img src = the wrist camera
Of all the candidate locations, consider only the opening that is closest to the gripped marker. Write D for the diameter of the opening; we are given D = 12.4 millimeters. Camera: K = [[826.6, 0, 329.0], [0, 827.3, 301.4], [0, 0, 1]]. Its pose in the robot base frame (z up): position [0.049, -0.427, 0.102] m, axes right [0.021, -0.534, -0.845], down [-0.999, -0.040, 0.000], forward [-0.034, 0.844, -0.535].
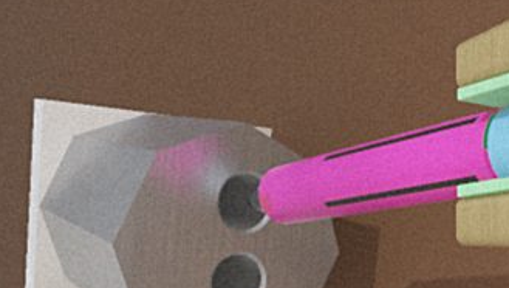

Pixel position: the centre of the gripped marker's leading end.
x=249, y=202
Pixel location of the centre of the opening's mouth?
x=246, y=202
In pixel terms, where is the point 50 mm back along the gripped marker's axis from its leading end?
x=391, y=173
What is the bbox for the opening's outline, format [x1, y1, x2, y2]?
[220, 174, 271, 230]
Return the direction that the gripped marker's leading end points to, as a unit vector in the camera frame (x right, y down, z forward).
[-0.56, 0.00, 0.83]
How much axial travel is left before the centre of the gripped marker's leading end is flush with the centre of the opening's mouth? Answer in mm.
1.9 mm
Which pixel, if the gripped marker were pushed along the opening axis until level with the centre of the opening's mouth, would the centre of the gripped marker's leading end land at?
x=245, y=201
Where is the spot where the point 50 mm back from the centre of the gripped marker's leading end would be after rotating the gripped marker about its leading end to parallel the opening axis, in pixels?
x=379, y=237
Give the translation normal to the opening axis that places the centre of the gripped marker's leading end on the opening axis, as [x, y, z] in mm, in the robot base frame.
[-0.2, 0.0, -0.3]
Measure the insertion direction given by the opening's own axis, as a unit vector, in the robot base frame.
[0.18, 0.98, 0.00]
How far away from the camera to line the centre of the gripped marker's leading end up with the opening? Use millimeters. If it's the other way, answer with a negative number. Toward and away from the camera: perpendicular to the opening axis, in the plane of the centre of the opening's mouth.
0.3
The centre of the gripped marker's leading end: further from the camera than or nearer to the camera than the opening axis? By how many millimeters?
nearer, 0.3 mm
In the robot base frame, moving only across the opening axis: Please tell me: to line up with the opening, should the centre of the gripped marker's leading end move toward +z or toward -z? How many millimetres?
-z, 0.3 mm
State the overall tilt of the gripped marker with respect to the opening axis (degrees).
13 degrees
